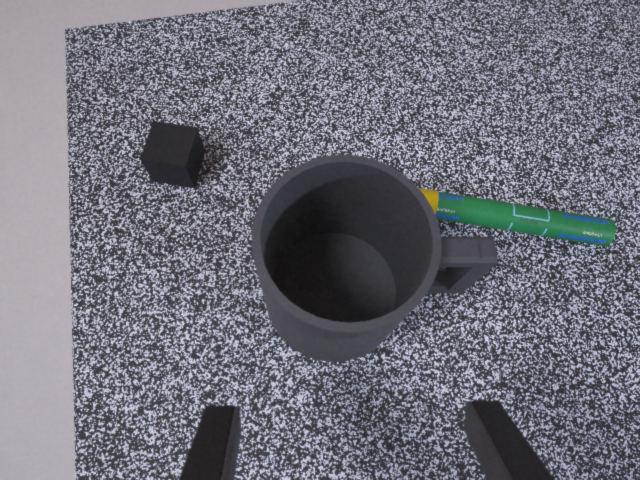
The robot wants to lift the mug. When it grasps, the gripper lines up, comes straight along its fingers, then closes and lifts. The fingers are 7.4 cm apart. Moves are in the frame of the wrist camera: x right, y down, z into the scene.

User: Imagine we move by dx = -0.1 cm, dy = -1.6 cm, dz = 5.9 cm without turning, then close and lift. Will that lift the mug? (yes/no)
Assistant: no

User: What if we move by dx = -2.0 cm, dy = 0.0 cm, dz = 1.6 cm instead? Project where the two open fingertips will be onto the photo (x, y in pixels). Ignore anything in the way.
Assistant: (193, 402) and (397, 398)

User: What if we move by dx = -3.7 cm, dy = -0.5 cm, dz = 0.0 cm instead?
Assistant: (127, 402) and (353, 398)

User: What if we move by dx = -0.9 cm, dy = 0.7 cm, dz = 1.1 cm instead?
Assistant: (220, 426) and (429, 422)

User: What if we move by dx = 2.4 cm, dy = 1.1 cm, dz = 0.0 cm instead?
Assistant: (314, 452) and (536, 447)
